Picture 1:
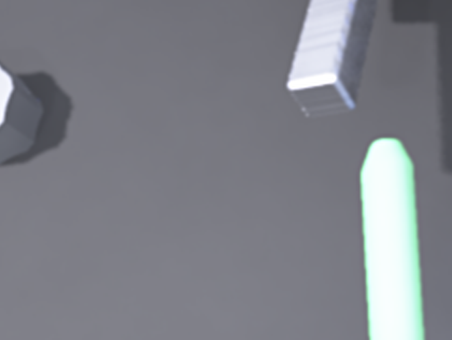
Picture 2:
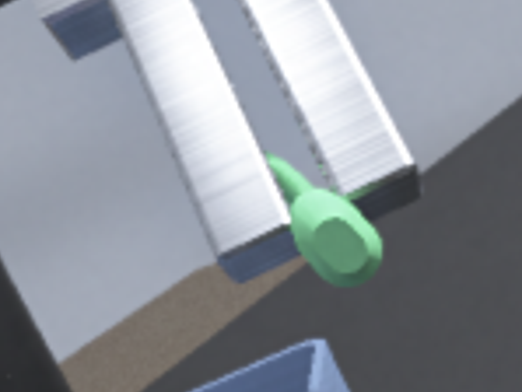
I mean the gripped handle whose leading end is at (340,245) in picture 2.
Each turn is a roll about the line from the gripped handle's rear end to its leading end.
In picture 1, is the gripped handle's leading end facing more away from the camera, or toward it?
Away
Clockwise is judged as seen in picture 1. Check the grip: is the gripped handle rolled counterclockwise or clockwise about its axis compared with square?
Clockwise
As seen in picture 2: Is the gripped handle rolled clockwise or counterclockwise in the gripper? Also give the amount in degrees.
Counterclockwise, 17 degrees
